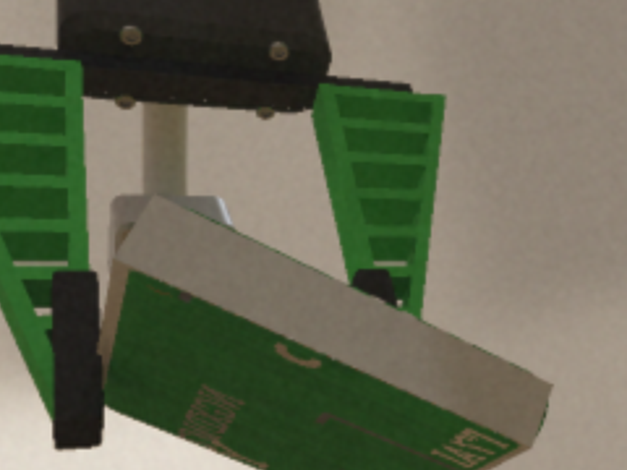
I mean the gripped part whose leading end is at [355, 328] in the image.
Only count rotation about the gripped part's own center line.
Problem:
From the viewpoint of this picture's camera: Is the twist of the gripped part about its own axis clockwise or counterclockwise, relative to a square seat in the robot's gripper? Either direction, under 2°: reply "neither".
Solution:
Clockwise
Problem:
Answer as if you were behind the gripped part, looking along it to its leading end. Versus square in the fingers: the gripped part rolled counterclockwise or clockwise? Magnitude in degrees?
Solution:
29° counterclockwise
